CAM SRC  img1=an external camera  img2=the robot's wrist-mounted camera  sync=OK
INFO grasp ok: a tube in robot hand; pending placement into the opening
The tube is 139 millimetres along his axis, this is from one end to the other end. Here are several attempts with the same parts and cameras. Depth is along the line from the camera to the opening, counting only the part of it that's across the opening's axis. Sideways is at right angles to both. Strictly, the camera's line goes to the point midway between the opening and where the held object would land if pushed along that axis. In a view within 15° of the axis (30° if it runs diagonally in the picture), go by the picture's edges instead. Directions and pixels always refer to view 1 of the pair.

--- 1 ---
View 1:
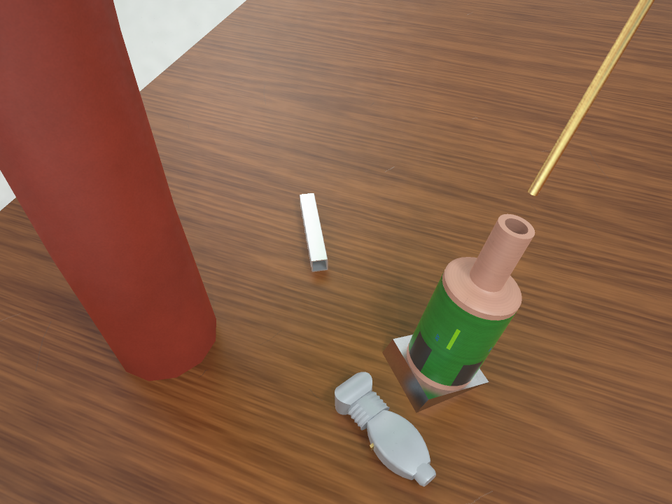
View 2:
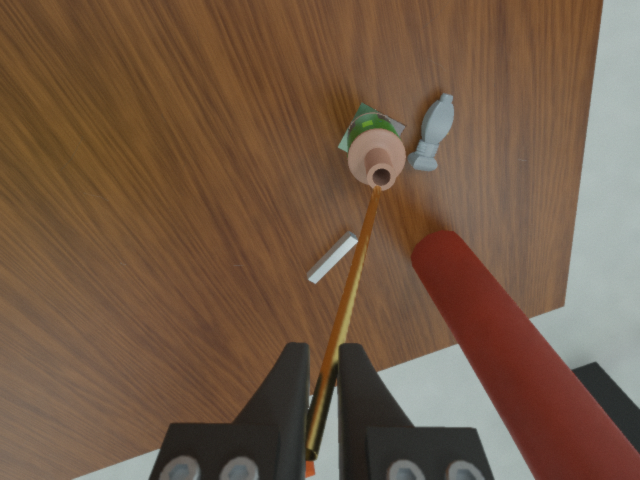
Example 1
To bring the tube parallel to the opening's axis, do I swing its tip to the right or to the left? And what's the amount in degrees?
right, 1°
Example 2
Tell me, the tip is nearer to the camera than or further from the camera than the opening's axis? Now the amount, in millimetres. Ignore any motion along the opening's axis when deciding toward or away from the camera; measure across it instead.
further, 3 mm

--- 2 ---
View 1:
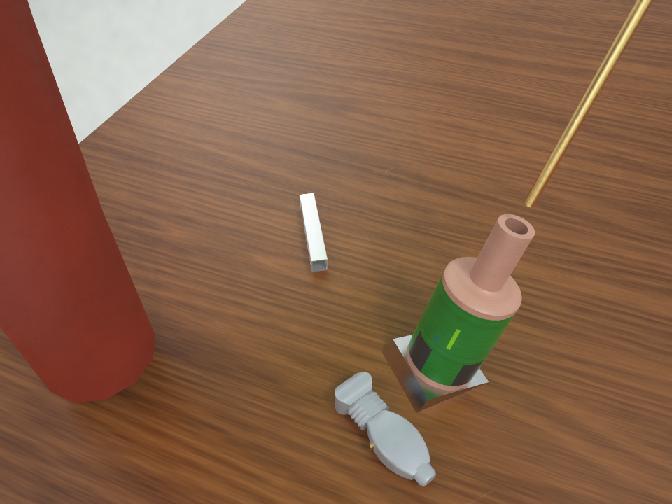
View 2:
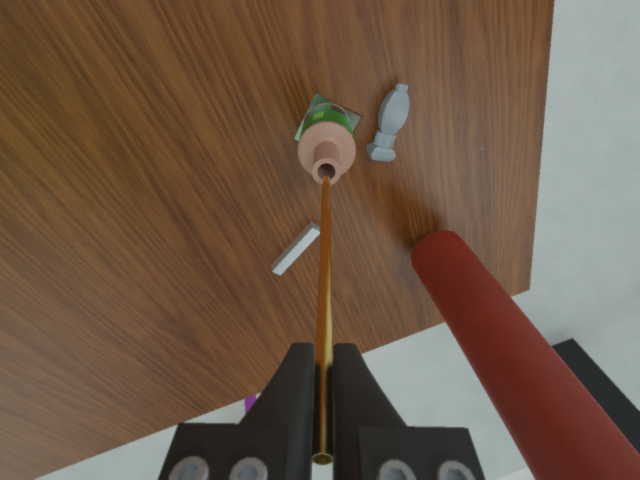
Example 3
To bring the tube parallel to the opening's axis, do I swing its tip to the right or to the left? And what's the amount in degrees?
0°
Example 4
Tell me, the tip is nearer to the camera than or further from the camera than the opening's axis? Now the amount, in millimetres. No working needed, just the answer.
0 mm
